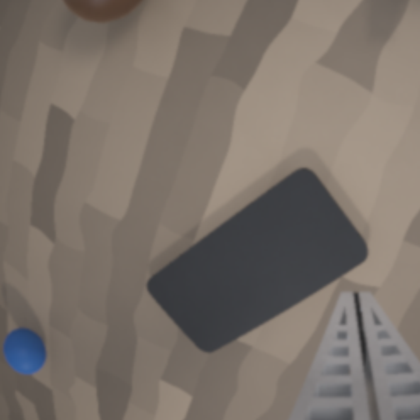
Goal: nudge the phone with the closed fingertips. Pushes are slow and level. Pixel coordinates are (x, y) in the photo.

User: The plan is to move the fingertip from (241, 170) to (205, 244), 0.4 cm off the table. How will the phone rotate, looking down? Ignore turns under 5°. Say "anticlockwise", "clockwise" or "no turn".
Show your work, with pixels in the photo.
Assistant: In the photo, it goes mostly down.
The center of mass is at (248, 271).
The push's line passes left of the center of mass.
Pushing down, left of the center of mass, turns it counterclockwise.
Answer: anticlockwise
